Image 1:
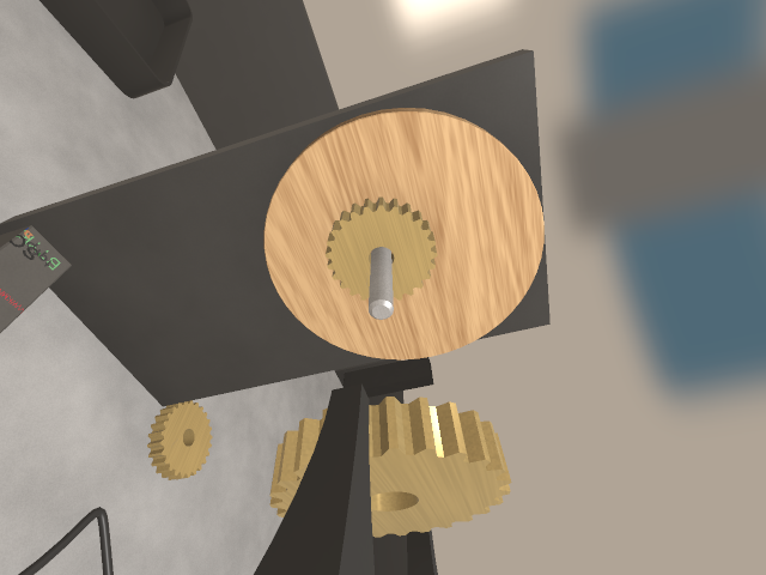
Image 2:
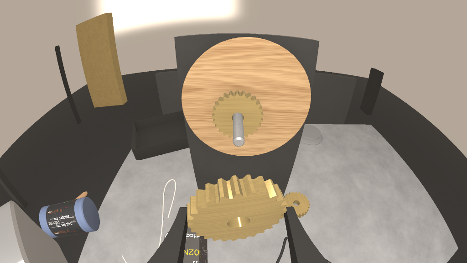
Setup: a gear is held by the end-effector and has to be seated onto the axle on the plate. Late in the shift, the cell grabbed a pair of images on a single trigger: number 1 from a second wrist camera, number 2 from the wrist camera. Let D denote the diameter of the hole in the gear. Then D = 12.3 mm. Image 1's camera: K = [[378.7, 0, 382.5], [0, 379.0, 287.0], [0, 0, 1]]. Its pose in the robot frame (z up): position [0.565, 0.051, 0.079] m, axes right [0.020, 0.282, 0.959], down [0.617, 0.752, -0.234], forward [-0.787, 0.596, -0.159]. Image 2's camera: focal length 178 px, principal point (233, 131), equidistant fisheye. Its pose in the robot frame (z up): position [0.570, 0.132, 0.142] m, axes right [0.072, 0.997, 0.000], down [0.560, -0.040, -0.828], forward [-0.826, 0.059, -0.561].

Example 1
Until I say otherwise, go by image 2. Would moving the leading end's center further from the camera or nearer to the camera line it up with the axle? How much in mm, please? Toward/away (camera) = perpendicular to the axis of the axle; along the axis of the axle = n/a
3.4 mm further
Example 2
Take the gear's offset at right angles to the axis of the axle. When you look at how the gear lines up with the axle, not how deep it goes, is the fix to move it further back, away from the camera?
Yes
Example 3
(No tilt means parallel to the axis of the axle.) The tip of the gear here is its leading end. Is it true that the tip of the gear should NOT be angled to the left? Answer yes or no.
yes
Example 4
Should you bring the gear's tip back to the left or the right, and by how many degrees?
The right, 9°
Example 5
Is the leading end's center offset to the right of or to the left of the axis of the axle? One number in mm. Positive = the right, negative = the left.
-3.2
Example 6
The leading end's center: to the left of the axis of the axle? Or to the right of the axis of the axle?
Left
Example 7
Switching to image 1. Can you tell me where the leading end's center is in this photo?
(388, 455)
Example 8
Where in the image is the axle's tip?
(380, 312)
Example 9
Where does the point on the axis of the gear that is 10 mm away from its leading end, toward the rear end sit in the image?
(391, 500)
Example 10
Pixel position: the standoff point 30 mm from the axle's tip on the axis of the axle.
(380, 369)
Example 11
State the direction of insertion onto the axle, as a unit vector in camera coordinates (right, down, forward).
[0.00, -0.56, 0.83]
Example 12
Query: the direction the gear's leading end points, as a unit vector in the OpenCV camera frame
[-0.05, -0.68, 0.74]
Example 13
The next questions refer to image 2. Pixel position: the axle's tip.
(238, 143)
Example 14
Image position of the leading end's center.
(235, 206)
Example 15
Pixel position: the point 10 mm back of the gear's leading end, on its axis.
(238, 221)
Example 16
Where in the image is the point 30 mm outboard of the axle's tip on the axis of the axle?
(239, 169)
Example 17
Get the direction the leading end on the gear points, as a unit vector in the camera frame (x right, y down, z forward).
[-0.16, -0.55, 0.82]
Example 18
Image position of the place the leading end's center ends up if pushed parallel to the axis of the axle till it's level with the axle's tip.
(234, 139)
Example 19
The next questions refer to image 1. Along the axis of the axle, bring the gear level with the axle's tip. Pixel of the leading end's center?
(386, 303)
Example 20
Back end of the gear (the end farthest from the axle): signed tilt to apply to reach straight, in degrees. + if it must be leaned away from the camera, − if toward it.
-8°
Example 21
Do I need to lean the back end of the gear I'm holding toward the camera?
Yes.
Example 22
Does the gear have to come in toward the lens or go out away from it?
out
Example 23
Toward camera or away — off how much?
4.1 mm toward the camera.
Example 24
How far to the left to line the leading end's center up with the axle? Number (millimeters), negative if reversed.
2.2
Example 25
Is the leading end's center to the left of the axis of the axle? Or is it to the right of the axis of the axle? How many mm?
2.2 mm right
